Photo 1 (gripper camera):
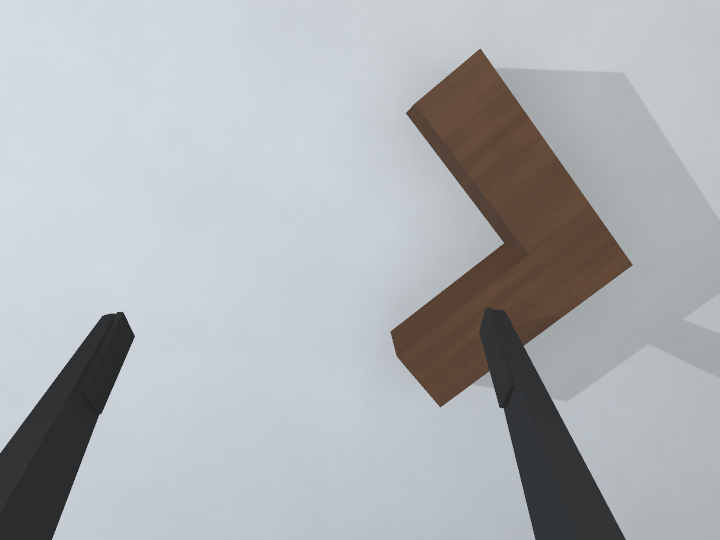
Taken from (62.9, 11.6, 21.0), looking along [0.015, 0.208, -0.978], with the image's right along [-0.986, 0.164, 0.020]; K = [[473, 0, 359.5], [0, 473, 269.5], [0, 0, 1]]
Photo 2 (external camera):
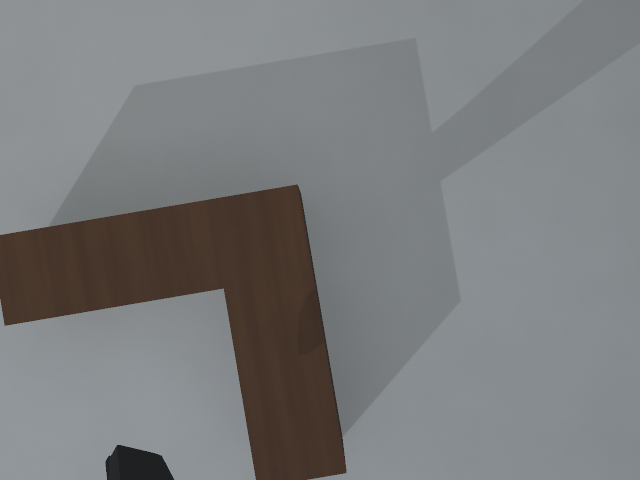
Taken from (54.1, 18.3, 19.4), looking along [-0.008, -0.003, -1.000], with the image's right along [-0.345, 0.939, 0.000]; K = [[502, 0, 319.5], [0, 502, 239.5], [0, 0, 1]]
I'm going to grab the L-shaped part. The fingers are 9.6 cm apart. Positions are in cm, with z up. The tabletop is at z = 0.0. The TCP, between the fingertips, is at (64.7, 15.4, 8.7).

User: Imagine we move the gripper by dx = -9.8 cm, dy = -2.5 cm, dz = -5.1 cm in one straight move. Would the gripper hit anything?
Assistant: No.
